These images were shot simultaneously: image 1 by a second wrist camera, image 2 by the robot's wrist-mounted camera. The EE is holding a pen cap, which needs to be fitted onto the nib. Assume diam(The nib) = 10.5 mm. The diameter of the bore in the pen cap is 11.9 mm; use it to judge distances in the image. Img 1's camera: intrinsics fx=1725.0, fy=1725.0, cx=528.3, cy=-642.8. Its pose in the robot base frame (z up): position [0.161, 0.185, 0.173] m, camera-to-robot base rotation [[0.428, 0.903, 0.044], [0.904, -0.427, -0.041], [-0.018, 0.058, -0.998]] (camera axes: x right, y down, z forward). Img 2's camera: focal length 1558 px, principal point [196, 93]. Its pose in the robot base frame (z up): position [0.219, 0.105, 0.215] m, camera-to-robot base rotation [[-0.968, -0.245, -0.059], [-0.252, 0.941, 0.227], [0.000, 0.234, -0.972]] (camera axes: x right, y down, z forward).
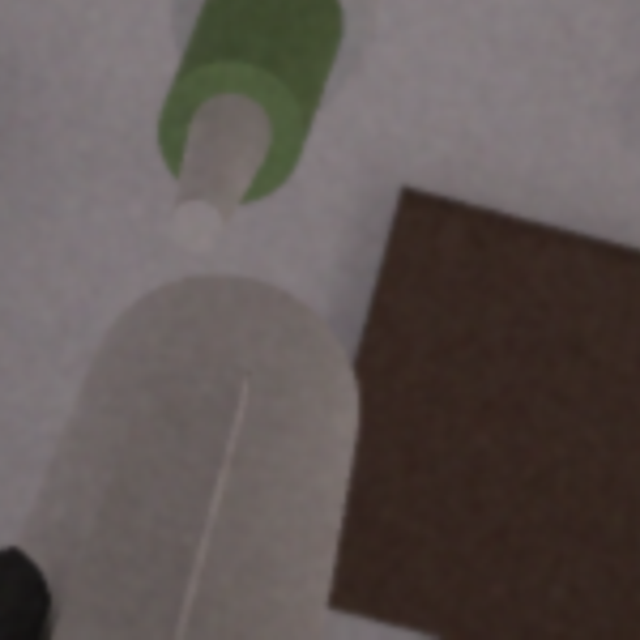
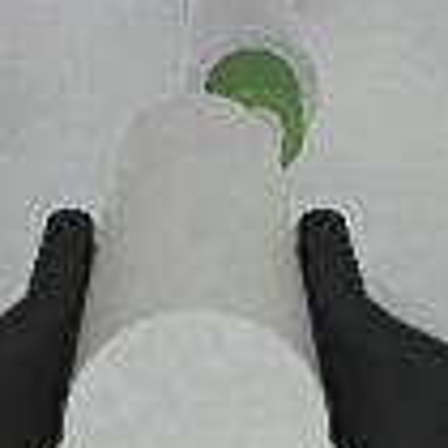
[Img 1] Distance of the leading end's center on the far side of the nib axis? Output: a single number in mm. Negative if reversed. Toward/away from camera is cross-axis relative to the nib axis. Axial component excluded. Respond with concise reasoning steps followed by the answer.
Img 1: leading end at [222, 404], nib at [195, 226]
Img 2: leading end at [196, 173], nib at [261, 162]
Let g be the gap along the axis, d the offset away from img 1's camera, and s the offset to the right in img 1
s ≈ 4.5 mm
In img 1 it looks 7.4 mm out along the axis: 0.53 g + 0.85 d - 0.03 s = 7.4
In img 2 it looks 0.1 mm out along the axis: 0.28 g - 0.88 d + 0.38 s = 0.1
Solving: g = 7.5 mm, d = 4.2 mm
Answer: 4.2

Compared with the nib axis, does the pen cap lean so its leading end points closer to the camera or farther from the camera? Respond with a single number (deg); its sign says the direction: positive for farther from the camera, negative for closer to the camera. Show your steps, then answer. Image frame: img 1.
If it were straight, the pen cap would be seen about 36° from end-on
It's seen about 36° from end-on
Its rear end leans 36 - 36 = 0°
Answer: 0

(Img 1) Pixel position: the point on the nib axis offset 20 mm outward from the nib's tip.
[104, 469]

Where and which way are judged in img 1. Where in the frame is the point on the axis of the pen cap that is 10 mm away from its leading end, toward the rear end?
[181, 543]

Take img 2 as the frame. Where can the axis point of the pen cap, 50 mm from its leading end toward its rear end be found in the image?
[196, 426]

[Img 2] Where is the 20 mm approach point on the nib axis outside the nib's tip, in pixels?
[271, 232]

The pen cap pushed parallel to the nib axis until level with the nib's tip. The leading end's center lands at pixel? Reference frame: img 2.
[196, 150]

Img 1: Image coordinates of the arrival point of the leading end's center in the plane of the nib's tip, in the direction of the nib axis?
[247, 317]

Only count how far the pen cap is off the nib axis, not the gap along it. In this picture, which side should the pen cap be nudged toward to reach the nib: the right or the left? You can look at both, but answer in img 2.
It should be nudged toward the right.

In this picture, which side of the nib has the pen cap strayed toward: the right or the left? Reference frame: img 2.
It has strayed toward the left.
